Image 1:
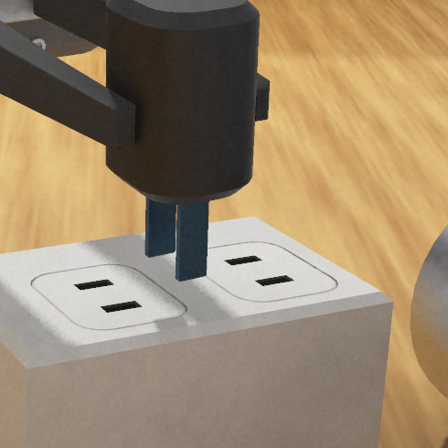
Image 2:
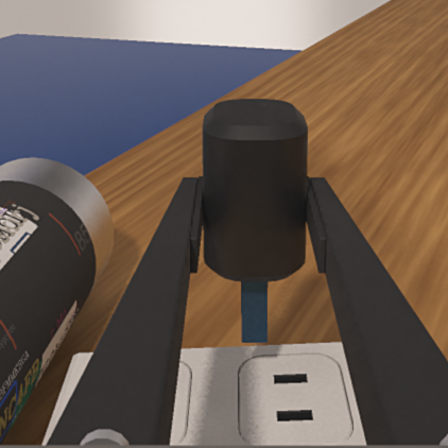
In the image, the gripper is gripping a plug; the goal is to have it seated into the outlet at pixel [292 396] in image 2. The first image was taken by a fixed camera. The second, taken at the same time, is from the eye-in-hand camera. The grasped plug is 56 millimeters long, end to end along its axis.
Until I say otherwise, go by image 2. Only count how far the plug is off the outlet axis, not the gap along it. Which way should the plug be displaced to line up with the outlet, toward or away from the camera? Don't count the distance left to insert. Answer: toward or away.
toward
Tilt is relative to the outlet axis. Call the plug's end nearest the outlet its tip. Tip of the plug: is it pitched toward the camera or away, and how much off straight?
Toward, 2°
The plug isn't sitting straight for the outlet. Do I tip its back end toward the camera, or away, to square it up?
Toward
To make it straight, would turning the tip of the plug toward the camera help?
No
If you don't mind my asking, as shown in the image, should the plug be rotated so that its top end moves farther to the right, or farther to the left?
Its top end should move 3° farther to the left.
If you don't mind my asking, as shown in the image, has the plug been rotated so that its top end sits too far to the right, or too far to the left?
Its top end sits 3° too far to the right.
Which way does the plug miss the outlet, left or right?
left
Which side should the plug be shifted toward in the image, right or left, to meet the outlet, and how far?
Right, 9 mm
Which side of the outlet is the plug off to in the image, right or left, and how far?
Left, 9 mm
